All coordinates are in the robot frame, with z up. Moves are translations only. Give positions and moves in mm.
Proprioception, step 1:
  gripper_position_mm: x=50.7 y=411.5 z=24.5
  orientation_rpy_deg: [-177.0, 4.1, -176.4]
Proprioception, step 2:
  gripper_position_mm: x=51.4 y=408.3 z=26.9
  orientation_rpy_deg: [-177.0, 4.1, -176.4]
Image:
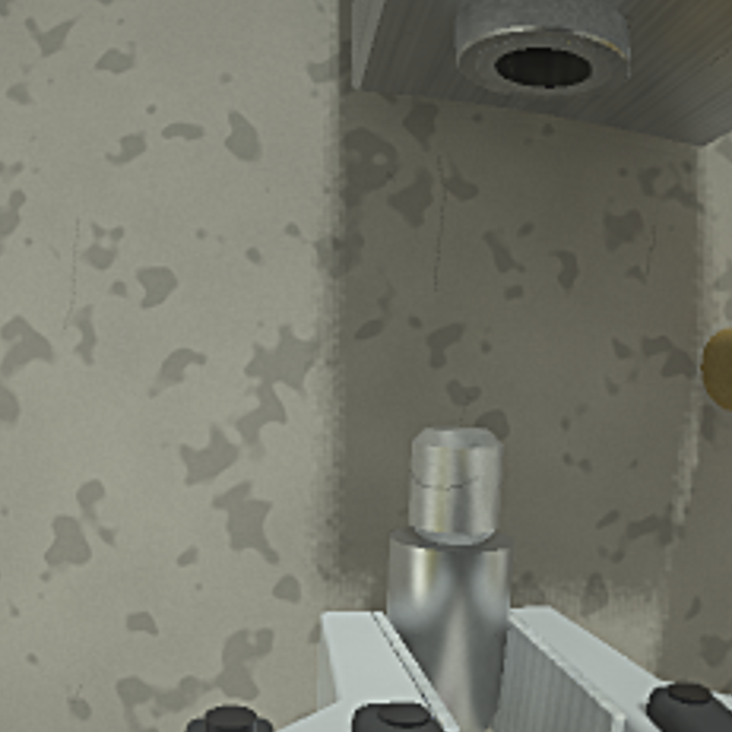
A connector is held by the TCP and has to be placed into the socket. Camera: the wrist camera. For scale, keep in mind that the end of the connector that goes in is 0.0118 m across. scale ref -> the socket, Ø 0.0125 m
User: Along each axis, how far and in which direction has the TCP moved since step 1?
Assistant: x=0.7 y=-3.2 z=2.4

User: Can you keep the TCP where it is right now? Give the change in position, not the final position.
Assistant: x=0.0 y=0.0 z=0.0
